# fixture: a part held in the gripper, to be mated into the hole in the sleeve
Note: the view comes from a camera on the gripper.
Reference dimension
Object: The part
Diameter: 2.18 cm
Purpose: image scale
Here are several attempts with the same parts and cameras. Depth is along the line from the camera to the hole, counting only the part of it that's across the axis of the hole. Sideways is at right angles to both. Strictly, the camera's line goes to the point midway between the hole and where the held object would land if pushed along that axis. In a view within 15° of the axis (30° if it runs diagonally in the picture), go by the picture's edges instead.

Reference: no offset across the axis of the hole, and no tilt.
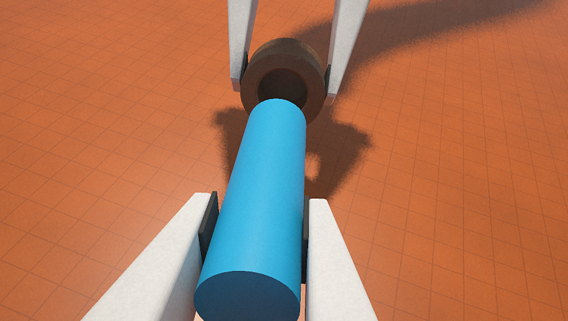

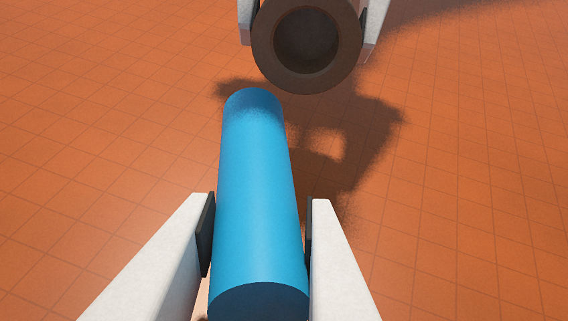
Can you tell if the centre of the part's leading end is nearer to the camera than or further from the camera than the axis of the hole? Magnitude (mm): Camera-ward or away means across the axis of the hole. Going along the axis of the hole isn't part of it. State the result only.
Further, 28.5 mm
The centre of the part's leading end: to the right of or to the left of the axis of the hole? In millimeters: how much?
Left, 13.1 mm
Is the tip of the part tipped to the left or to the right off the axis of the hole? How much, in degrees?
Left, 9 degrees
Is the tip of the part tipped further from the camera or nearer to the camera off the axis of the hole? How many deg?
Nearer, 4 degrees
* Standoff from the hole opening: 2.5 mm

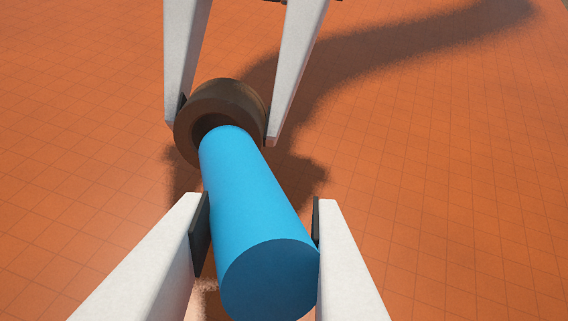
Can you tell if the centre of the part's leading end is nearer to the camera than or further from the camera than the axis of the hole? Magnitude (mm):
Nearer, 4.4 mm
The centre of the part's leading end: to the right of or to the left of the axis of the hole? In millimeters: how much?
Right, 5.8 mm
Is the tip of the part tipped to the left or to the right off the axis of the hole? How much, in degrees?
Left, 13 degrees
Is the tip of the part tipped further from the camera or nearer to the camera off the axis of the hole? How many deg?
Further, 17 degrees
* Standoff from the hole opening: 13.5 mm

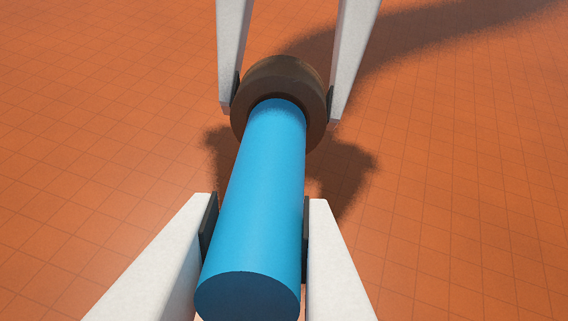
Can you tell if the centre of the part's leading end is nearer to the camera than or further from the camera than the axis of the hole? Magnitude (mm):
0.0 mm
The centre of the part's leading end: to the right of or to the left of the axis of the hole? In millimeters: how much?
Left, 0.1 mm
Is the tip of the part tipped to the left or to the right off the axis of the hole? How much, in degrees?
0 degrees
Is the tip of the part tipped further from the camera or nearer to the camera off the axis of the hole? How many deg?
0 degrees
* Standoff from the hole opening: 3.1 mm
